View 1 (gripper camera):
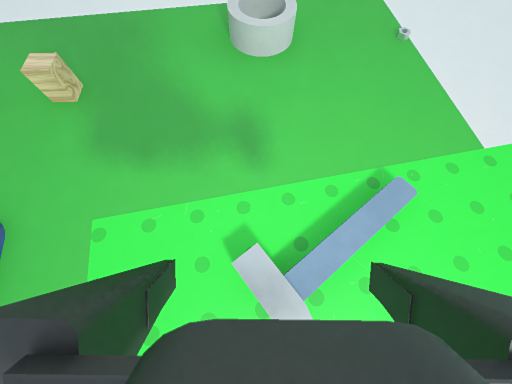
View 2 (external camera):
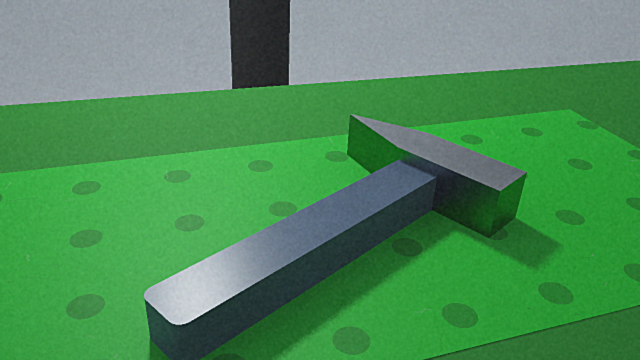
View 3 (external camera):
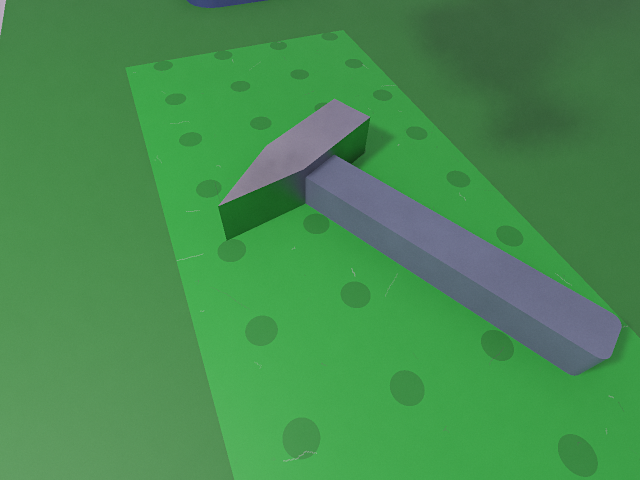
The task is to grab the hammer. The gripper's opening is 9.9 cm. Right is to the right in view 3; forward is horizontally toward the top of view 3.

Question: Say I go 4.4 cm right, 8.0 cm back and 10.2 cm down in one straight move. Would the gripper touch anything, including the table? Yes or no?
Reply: No
